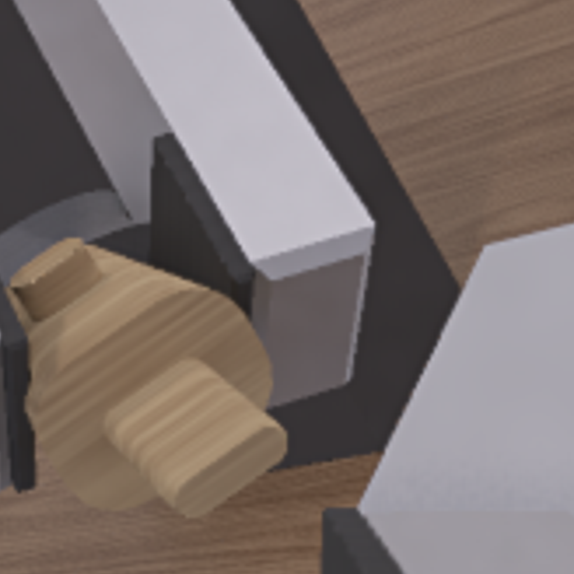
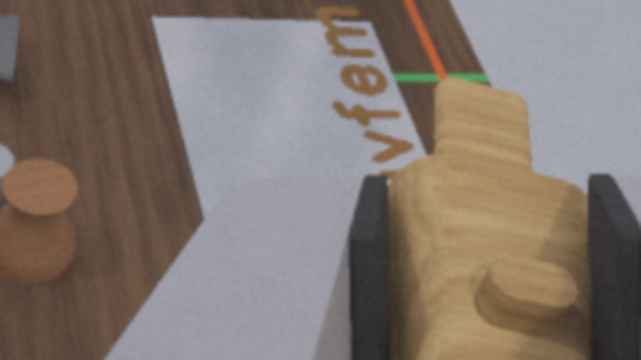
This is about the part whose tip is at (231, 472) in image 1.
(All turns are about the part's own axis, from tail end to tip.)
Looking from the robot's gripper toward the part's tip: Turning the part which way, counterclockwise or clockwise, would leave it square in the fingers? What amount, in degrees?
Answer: 20° counterclockwise
